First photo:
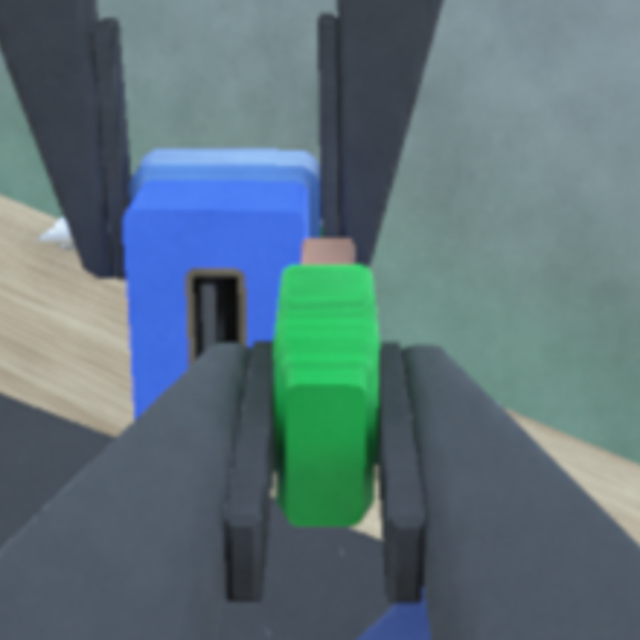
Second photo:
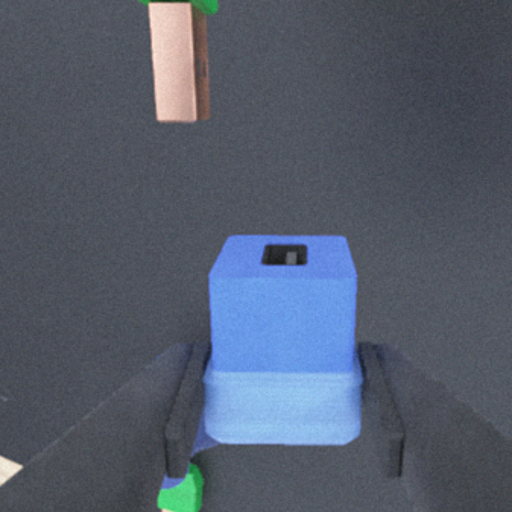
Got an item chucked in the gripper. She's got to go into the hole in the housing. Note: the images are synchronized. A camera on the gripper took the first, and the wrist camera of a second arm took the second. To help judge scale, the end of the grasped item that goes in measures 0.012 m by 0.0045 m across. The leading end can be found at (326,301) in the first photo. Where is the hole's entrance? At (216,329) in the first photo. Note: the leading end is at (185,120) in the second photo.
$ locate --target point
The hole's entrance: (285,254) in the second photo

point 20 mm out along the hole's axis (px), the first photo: (198,404)
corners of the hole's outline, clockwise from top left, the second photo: (270,245), (302,245), (302,264), (265,264)
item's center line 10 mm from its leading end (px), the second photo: (180,27)
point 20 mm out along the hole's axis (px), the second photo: (285,105)
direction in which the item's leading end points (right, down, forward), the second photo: [0.00, 0.92, 0.39]
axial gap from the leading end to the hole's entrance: 18.5 mm
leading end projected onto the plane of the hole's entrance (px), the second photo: (193,270)
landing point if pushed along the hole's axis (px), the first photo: (327,244)
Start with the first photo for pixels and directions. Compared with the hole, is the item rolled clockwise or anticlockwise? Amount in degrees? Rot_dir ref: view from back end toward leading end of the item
0.1 degrees anticlockwise
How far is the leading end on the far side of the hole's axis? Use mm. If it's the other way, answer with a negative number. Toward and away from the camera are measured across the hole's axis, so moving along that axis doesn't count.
-11.2
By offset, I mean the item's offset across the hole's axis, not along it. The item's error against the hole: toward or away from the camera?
Toward
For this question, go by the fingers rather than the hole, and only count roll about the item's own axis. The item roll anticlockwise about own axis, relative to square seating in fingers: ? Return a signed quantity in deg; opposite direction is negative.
0.0
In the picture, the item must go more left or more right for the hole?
More left
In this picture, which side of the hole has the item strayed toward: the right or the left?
It has strayed toward the right.
